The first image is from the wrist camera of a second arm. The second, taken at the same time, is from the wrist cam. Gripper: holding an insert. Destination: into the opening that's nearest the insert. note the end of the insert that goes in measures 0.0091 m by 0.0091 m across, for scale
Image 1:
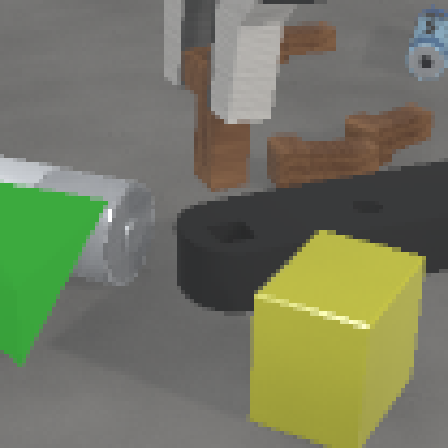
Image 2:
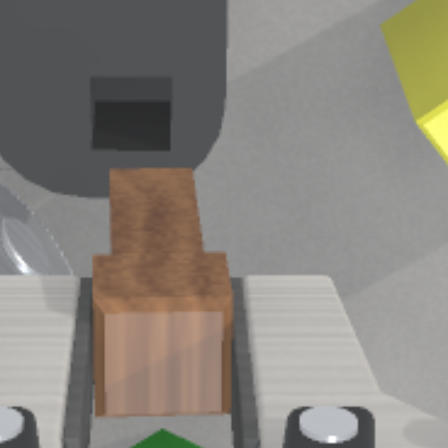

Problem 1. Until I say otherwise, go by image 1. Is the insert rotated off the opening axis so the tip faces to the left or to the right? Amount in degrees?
1 deg left
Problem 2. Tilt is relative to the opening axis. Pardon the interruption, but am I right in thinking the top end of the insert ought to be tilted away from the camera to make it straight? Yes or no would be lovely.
Yes
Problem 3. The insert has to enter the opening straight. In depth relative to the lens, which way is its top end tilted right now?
Toward the lens
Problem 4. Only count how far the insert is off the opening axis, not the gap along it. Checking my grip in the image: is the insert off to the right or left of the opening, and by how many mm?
Left, 2.6 mm
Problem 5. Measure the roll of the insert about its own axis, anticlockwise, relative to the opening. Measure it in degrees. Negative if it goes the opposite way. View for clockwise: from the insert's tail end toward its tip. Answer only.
0
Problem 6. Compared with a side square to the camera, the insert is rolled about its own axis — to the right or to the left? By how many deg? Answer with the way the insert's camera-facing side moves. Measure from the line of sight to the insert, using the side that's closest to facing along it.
Can't tell exactly from this view: somewhere between 4 deg right and 55 deg right. A closer look or another angle would help.
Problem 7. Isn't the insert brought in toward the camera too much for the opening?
Yes
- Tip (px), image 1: (220, 180)
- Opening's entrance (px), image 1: (231, 232)
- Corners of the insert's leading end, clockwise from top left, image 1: (194, 175), (229, 169), (247, 185), (211, 192)
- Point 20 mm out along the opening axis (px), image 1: (232, 155)
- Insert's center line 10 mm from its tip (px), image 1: (221, 141)
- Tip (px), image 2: (150, 204)
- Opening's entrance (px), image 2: (130, 113)
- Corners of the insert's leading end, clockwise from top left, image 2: (109, 168), (192, 166), (191, 240), (110, 241)
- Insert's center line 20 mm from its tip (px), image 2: (158, 298)
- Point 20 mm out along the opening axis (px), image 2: (127, 190)
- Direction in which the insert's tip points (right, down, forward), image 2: [-0.04, -0.34, 0.94]
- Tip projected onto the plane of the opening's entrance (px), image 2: (151, 145)
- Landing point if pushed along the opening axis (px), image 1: (220, 239)
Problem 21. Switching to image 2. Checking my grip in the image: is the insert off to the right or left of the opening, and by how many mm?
Right, 2.6 mm
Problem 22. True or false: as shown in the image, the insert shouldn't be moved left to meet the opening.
False
